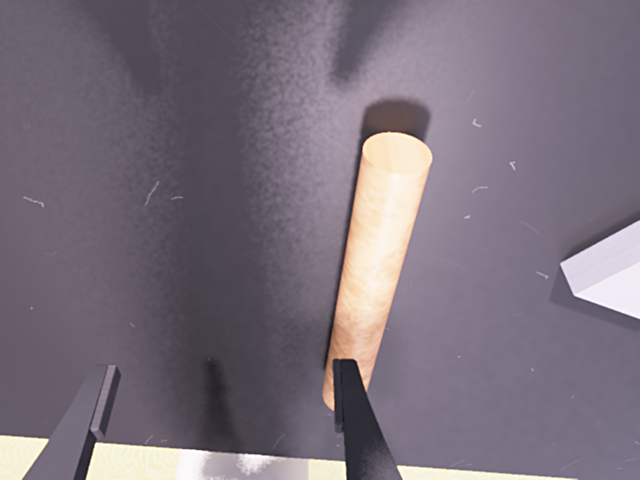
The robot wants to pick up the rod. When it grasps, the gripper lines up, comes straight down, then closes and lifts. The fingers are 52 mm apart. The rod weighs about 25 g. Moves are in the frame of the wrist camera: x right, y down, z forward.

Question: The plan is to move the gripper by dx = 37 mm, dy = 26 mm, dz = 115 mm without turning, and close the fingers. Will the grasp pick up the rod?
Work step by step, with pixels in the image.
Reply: Open fingertips: (293, 365) and (407, 362)
Their height above the table: 3 mm
Way in: clear.
The fingers overlap it by 16 mm from their tips.
Width at the pads: 19 mm
Once gripped, the pads press on it about 5° from head-on.
Weight: about 25 g
Center of mass: (364, 301), 54 mm horizontally from the middle of where it's gripped
The pads can hold that.
Answer: Yes

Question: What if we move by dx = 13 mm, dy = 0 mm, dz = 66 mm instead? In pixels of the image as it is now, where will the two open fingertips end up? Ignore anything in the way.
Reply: (221, 326) and (364, 322)
